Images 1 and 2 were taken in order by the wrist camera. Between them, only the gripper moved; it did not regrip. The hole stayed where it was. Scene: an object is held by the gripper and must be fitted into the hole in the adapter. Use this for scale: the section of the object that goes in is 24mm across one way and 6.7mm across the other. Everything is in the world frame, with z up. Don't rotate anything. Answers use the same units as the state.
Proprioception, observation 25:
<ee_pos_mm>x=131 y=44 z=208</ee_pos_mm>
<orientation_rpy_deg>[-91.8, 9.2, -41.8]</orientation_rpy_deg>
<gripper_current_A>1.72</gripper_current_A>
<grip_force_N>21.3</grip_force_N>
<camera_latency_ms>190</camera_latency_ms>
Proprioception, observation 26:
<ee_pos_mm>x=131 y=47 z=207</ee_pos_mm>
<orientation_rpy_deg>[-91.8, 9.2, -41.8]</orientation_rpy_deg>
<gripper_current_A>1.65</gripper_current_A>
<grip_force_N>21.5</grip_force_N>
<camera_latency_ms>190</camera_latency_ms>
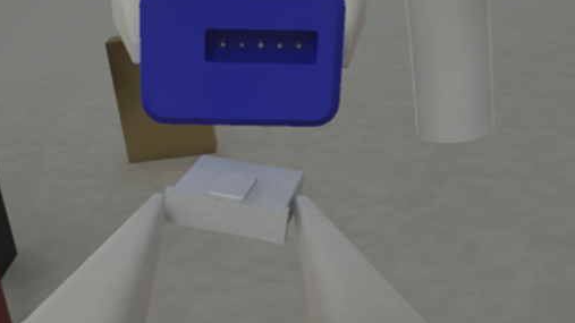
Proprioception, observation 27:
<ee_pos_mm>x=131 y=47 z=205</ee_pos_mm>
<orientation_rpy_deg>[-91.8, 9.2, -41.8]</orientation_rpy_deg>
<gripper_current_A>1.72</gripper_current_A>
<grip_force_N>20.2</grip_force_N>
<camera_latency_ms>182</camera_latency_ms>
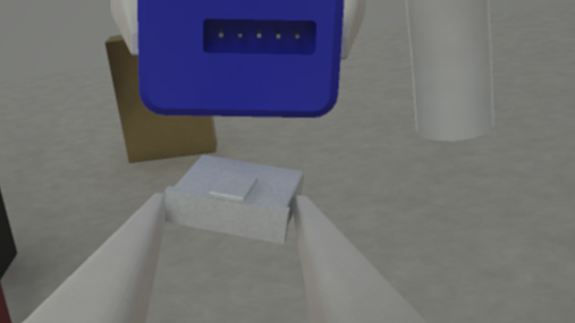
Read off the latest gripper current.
1.72 A
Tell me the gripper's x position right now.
131
